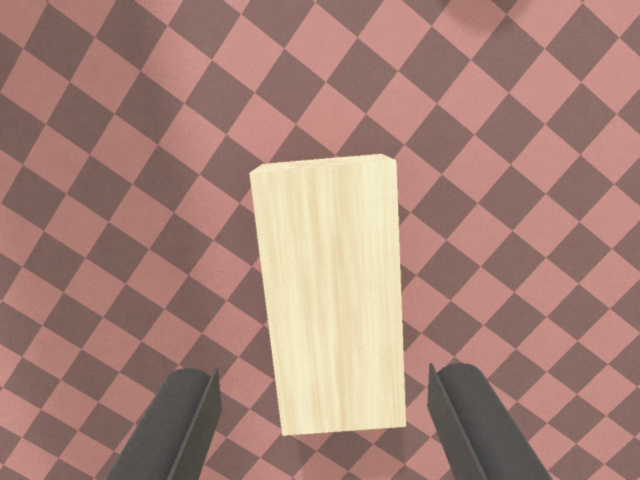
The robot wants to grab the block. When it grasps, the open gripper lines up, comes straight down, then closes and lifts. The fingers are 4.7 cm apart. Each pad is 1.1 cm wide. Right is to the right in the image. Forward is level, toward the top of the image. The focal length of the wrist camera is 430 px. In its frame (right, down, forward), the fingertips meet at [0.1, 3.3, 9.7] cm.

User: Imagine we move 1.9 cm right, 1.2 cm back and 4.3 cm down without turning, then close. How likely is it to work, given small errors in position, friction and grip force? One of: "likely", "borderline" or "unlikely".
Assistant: unlikely

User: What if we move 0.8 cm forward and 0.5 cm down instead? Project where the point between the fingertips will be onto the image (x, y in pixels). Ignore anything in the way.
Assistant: [323, 343]

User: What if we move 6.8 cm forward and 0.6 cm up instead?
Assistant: [325, 62]

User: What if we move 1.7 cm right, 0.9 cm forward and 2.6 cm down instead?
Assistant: [384, 302]
